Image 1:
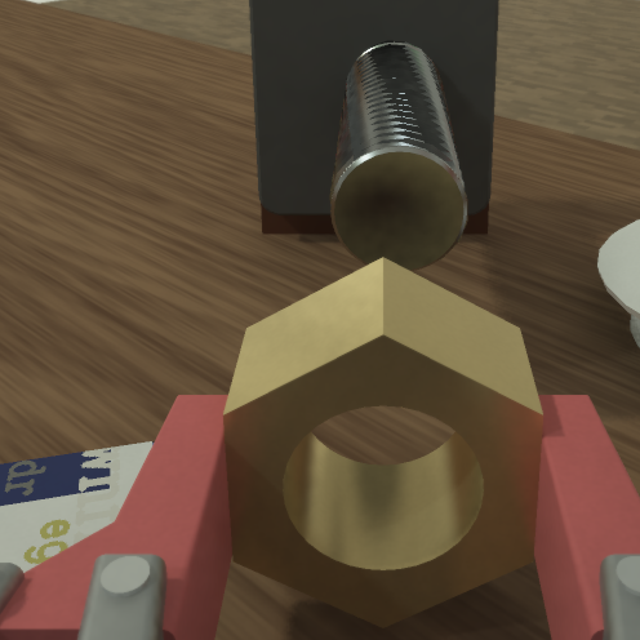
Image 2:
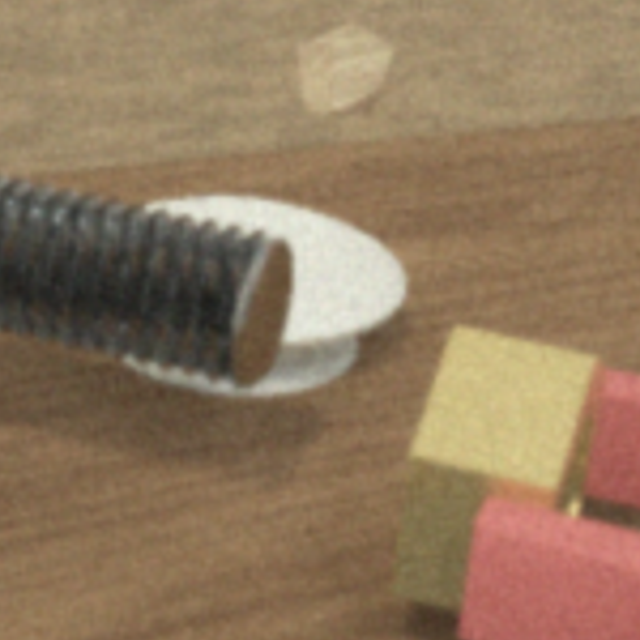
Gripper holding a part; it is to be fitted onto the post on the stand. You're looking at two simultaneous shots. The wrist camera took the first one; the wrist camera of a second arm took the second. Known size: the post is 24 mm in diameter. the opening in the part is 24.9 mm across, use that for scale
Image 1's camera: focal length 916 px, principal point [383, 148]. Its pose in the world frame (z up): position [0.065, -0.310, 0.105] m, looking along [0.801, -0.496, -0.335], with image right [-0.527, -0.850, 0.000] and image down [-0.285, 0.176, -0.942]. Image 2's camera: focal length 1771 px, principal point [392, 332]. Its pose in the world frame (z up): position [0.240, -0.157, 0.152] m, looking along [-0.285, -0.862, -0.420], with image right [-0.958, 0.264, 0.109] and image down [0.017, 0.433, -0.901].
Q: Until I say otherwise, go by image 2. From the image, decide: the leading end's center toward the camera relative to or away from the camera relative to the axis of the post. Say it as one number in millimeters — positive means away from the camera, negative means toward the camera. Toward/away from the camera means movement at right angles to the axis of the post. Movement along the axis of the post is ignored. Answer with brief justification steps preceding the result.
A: Image 2: leading end at [435, 462], post at [269, 313]
Image 1: leading end at [383, 394], post at [399, 212]
Let g be the gap along the axis, d the offset away from image 2's camera, and s the offset downward in image 2
s ≈ 15.8 mm
In image 2 it looks 28.2 mm out along the axis: 0.96 g + 0.28 d - 0.01 s = 28.2
In image 1 it looks -3.4 mm across the axis (right is positive): 0.87 d - 0.5 s = -3.4
Solving: g = 28.0 mm, d = 5.2 mm
Answer: 5.2
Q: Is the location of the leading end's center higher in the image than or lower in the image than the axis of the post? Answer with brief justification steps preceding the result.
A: Leading end at [435, 462], post at [269, 313]
Gap along the axis ≈ 28.0 mm
Pushed straight on, it lands at [254, 419]
Its miss has a component of 106.8 px down in the image
Scale that way ≈ 6.77 px/mm
Offset = 106.8 / 6.77 = 15.8 mm
Answer: lower
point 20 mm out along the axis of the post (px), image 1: [401, 267]
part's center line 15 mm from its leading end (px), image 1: [383, 462]
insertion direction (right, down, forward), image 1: [0.00, -0.33, 0.94]
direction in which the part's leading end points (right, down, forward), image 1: [0.00, -0.33, 0.94]
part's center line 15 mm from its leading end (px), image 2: [535, 486]
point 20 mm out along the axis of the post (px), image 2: [400, 342]
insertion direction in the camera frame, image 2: [-0.95, -0.21, 0.21]
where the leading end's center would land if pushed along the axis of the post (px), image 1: [383, 299]
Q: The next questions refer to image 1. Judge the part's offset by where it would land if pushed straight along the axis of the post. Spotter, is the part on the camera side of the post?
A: No
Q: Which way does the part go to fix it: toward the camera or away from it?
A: Toward the camera, 16.4 mm.
